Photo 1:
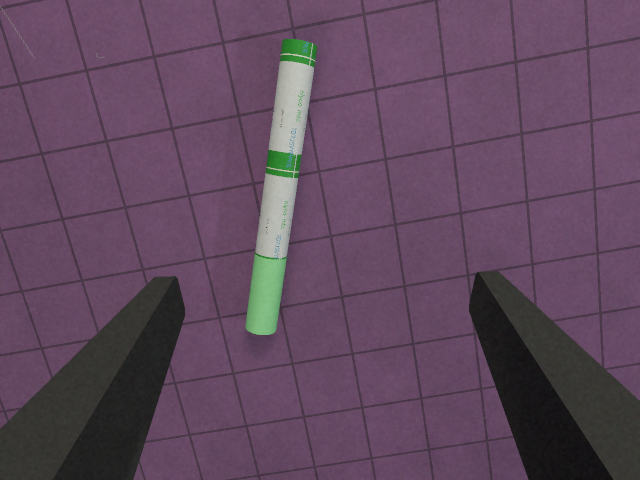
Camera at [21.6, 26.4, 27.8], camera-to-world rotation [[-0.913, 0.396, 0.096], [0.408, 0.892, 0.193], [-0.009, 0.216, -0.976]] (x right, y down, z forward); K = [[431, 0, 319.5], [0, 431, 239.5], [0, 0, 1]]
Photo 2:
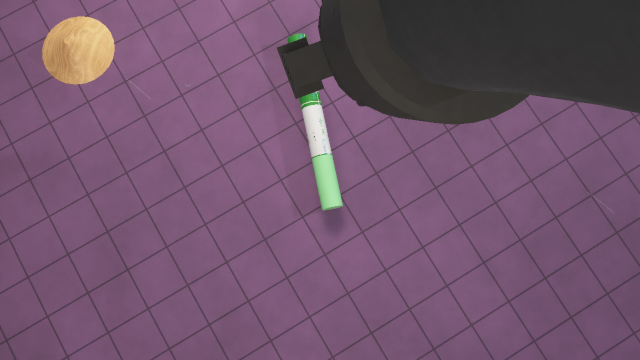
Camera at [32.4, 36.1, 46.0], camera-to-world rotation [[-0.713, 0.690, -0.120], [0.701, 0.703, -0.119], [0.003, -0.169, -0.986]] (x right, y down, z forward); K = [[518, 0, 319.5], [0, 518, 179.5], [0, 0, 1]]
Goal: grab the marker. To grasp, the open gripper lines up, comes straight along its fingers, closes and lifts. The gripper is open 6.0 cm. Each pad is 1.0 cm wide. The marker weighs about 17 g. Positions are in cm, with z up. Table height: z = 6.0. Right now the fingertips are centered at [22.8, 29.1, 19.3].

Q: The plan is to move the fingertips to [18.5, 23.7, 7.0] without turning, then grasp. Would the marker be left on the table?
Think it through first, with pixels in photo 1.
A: Open fingertips: [295, 60] and [428, 57]
Their height above the table: 1.0 cm
Way in: a finger hits the marker at [294, 73].
Answer: Yes.
